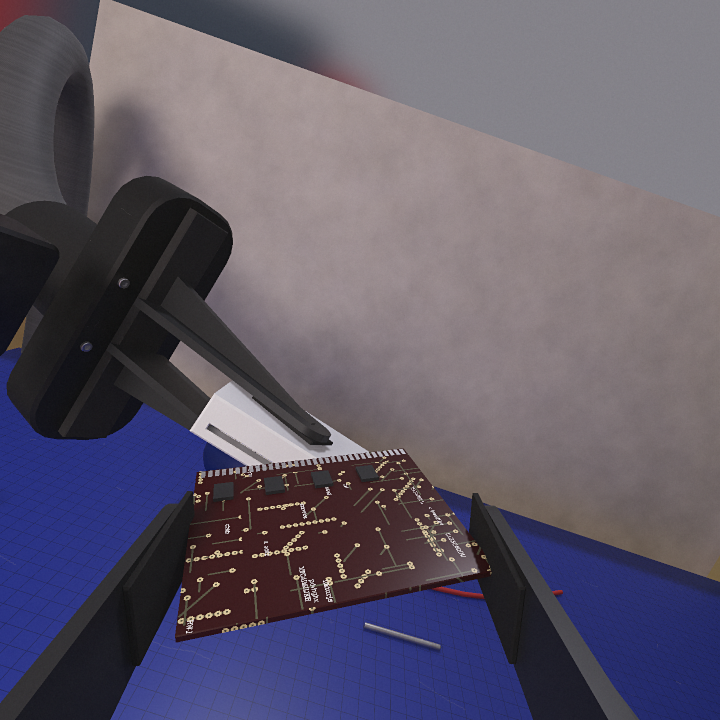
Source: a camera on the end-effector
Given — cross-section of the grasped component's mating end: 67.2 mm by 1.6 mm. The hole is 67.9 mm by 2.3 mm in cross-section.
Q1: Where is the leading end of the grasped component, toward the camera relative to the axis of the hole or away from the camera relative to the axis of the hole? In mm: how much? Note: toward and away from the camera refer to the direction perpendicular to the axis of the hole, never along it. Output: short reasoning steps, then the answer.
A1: Leading end at (306, 461), hole at (288, 476)
Gap along the axis ≈ 15.9 mm
Pushed straight in, it lands at (309, 446)
Its miss has a component of 34.2 px toward the camera
Scale that way ≈ 2.68 px/mm
Offset = 34.2 / 2.68 = 12.8 mm
Answer: Toward, 12.8 mm
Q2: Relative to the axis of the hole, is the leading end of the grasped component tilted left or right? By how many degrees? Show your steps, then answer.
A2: Leading end at (306, 461)
50 mm back along its center line: (342, 571)
If it were straight, that would be at (291, 542)
The difference has a component of 57.2 px right
At about 4.57 px/mm, that's 57.2 / 4.57 = 12.5 mm
Its tail end leans asin(12.5 / 50) = 14° that way, so its leading end points left
Answer: Left, 14°
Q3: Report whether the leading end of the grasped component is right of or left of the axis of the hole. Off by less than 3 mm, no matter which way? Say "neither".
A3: Right
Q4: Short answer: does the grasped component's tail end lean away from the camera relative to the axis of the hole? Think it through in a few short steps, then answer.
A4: Leading end at (306, 461)
50 mm back along its center line: (342, 571)
If it were straight, that would be at (291, 542)
The difference has a component of 24.5 px away from the camera
At about 4.36 px/mm, that's 24.5 / 4.36 = 5.6 mm
Its tail end leans asin(5.6 / 50) = 6° that way, so its leading end points toward the camera
Answer: Yes
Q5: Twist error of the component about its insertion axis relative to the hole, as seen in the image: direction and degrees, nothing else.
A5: counterclockwise 34°
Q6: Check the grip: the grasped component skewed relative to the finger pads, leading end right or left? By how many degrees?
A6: Left, 15°
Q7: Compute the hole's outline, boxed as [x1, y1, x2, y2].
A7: [207, 424, 366, 525]
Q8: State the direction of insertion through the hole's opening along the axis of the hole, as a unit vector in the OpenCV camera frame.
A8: [-0.06, -0.11, 0.99]
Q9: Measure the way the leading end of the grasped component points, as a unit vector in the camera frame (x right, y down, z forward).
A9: [-0.28, -0.27, 0.92]
